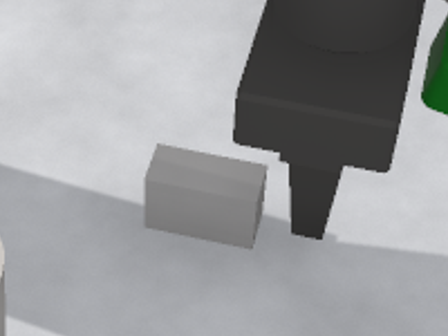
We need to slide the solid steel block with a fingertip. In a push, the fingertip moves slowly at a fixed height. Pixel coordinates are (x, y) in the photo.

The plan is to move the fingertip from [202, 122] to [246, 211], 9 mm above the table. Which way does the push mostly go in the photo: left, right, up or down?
down

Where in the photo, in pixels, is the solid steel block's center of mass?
[205, 196]

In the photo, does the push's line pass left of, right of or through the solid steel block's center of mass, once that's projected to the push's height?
Right of it

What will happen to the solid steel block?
It slides, and turns clockwise by about 35° (seen from above).
